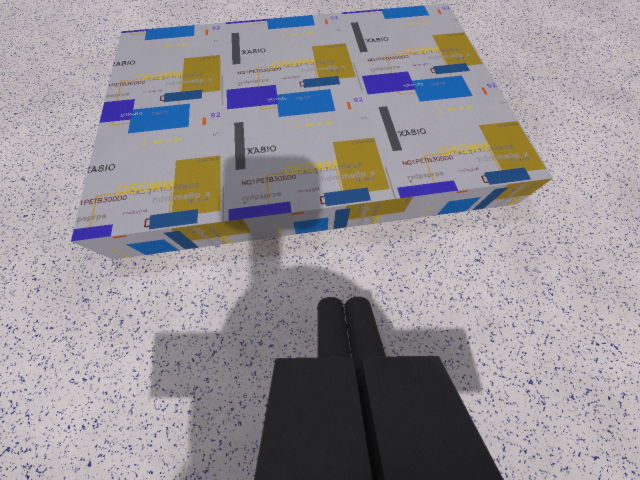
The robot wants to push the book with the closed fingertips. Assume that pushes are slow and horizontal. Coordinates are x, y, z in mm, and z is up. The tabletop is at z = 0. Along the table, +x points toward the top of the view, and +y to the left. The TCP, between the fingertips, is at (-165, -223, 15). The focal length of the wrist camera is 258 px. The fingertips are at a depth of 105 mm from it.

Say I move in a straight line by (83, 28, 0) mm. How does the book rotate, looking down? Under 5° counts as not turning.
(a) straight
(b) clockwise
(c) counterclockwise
b
